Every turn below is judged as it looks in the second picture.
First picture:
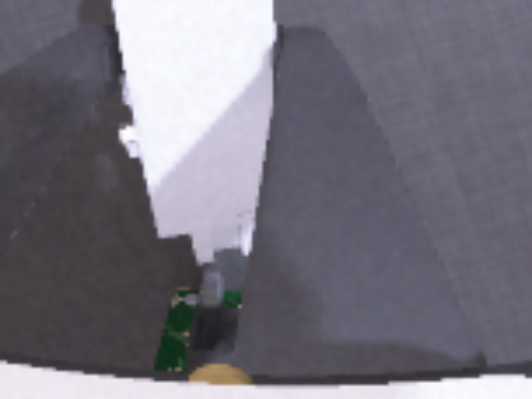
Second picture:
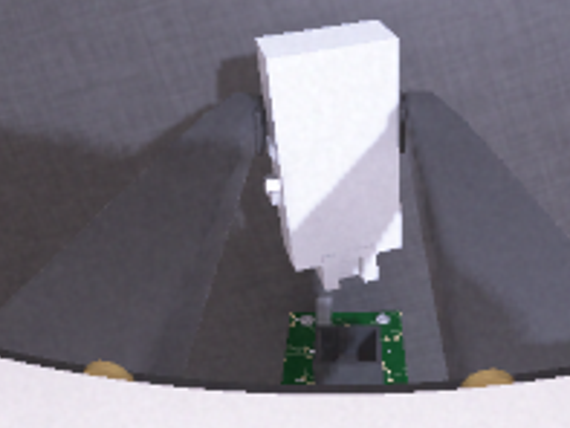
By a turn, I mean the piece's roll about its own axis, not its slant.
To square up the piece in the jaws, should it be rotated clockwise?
yes
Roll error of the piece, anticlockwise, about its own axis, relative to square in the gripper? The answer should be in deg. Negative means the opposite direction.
+18
